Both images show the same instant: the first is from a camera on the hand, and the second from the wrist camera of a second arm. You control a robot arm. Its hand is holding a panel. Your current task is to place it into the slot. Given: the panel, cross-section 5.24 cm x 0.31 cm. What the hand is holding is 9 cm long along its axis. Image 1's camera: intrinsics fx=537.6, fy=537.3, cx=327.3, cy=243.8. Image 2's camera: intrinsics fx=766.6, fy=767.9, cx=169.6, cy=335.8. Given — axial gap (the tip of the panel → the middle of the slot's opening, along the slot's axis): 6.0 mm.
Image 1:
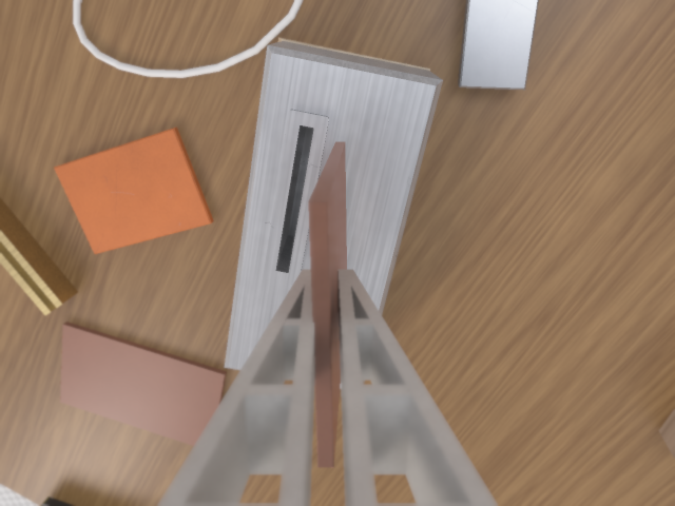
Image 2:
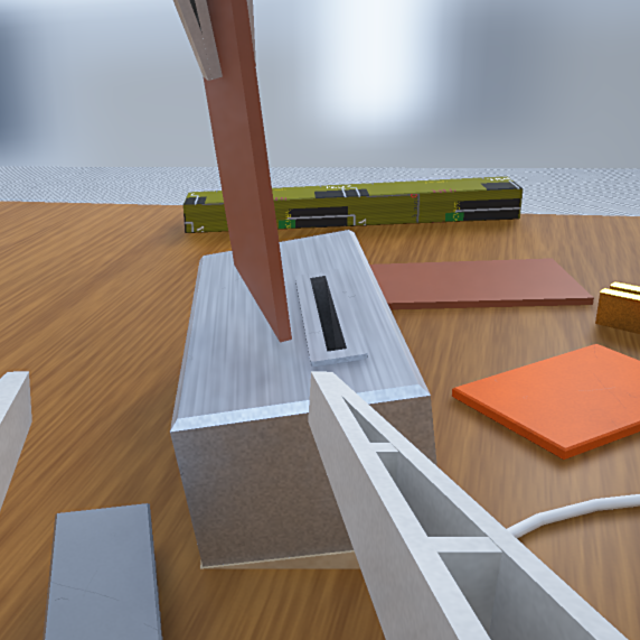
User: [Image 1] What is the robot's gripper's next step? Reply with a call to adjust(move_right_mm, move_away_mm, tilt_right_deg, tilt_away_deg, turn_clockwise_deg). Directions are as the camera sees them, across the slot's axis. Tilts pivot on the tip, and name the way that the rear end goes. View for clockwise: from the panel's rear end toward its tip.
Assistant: adjust(-17.3, -0.1, 2, 5, 12)
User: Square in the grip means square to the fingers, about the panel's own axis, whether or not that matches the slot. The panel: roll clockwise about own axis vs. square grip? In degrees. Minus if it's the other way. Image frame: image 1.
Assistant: -1
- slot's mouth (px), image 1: (293, 203)
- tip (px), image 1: (341, 220)
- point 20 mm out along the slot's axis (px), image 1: (286, 223)
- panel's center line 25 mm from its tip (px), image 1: (338, 241)
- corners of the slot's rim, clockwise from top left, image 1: (299, 125), (314, 127), (288, 273), (275, 270)
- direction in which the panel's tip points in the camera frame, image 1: [0.06, -0.29, 0.95]
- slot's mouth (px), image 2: (326, 309)
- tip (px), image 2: (260, 298)
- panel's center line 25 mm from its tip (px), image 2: (247, 213)
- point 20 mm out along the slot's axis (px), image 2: (316, 239)
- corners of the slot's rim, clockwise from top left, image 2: (309, 278), (325, 275), (347, 348), (327, 351)
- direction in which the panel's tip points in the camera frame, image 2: [0.19, 0.87, 0.46]
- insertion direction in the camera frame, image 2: [0.21, 0.90, 0.37]
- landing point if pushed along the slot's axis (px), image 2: (263, 318)
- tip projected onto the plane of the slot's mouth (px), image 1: (342, 214)
